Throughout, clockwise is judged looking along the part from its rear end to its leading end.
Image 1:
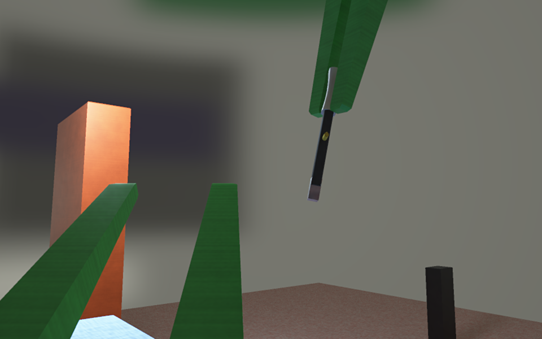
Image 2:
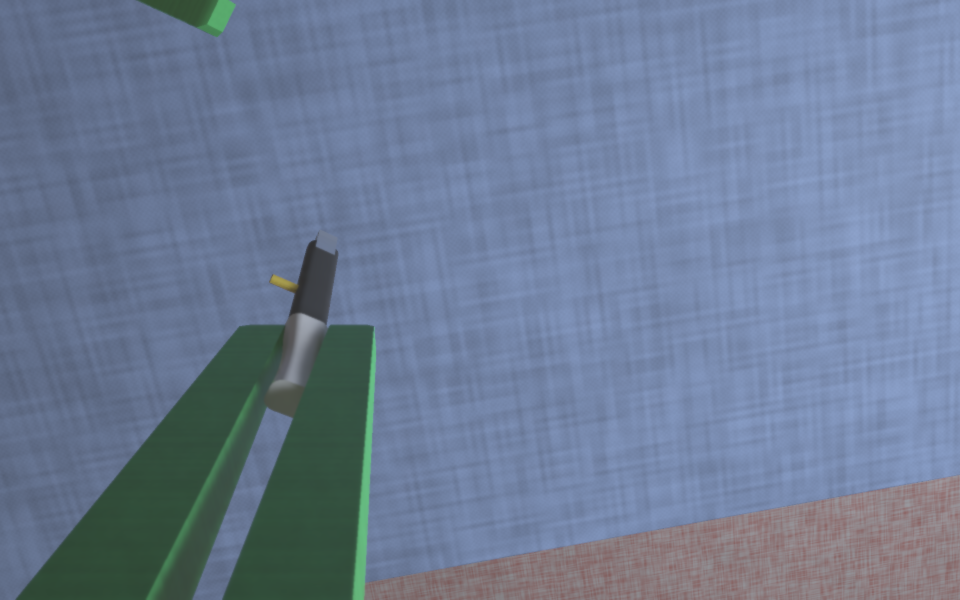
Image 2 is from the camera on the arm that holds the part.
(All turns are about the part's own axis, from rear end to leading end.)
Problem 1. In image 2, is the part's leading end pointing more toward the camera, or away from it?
away

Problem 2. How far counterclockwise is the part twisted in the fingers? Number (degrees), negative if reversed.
-30
